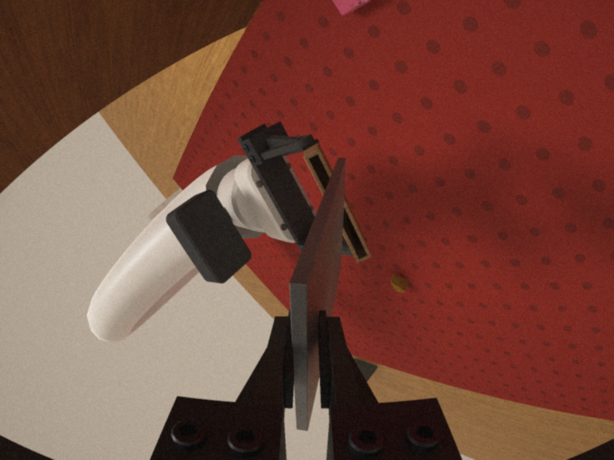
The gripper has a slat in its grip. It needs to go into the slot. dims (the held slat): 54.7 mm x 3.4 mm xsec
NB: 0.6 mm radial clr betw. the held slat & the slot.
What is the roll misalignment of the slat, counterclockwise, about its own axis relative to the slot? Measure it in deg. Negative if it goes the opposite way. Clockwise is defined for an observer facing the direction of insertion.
-27.1
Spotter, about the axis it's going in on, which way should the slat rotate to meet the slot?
Counterclockwise
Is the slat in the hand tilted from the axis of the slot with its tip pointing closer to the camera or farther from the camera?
closer
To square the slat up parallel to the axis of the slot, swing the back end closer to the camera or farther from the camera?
closer
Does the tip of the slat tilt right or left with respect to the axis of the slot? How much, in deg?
11.6° right
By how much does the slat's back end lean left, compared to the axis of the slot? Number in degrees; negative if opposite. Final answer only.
11.6
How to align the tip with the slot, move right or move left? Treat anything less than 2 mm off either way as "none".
none
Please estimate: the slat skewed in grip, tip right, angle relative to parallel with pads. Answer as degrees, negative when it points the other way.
10.2
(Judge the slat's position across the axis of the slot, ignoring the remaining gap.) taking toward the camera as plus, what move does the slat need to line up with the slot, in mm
+2 mm
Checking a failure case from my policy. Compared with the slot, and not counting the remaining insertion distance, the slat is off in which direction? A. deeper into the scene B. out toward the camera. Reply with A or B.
A
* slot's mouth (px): [339, 209]
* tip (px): [339, 215]
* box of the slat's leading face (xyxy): [334, 157, 346, 265]
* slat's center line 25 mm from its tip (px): [333, 241]
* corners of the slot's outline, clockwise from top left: [308, 158], [317, 154], [367, 255], [359, 259]
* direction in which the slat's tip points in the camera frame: [0.18, -0.45, 0.87]
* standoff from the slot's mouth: 3 mm
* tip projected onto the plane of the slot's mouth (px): [339, 213]
